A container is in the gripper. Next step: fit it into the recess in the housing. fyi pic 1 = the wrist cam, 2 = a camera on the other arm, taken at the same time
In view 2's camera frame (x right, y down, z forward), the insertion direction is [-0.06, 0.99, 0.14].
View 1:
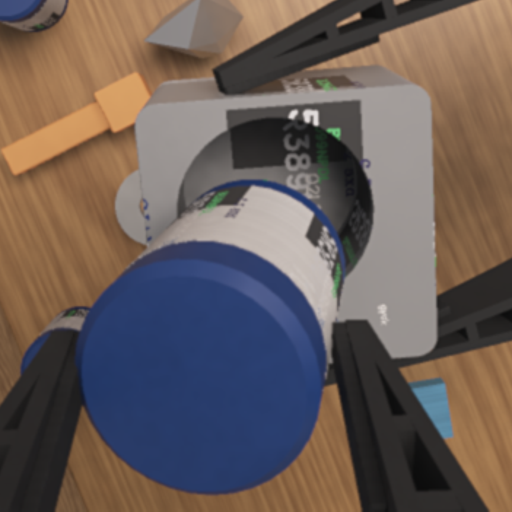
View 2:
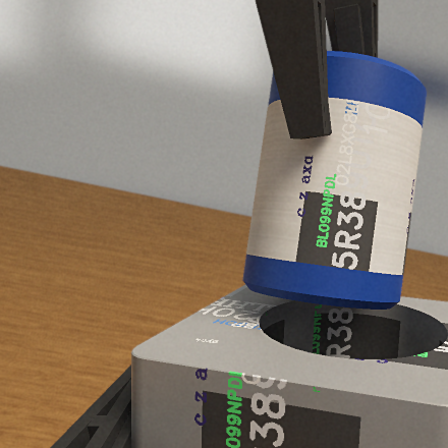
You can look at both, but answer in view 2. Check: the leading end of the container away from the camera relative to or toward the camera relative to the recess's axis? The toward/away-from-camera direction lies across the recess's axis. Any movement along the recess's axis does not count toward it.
away
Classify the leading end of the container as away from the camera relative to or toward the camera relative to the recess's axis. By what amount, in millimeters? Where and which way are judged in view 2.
away, 7.1 mm
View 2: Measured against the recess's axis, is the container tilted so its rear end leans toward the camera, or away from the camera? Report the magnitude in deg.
away, 11°
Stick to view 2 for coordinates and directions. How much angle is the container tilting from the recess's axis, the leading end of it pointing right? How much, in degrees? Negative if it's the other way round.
-4
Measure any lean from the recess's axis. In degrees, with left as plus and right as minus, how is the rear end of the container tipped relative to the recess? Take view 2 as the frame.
-4°
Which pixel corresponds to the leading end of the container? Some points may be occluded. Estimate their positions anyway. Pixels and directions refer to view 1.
(257, 262)
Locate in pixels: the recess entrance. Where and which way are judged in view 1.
(275, 214)
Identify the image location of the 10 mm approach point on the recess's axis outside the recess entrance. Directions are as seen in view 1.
(277, 228)
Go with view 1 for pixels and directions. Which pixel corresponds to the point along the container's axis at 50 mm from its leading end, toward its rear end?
(203, 362)
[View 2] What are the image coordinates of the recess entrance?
(353, 323)
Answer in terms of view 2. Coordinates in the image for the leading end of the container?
(320, 297)
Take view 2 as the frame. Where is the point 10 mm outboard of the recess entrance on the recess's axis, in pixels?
(355, 283)
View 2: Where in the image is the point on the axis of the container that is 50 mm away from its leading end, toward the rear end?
(346, 108)
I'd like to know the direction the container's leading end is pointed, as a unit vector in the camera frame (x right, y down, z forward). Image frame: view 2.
[-0.13, 0.99, -0.06]
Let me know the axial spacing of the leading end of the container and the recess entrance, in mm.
4.0 mm
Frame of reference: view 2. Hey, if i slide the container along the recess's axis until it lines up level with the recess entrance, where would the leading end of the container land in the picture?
(319, 312)
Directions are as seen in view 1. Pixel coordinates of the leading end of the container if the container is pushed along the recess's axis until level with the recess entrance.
(256, 256)
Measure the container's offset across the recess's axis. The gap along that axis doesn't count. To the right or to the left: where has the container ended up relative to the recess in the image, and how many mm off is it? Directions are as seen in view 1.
To the left, 5.5 mm
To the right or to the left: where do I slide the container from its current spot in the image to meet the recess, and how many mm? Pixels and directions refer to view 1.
To the right, 5.5 mm
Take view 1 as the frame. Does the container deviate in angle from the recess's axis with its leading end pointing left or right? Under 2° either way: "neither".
right
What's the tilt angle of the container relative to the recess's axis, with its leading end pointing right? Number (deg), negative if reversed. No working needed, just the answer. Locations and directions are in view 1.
12
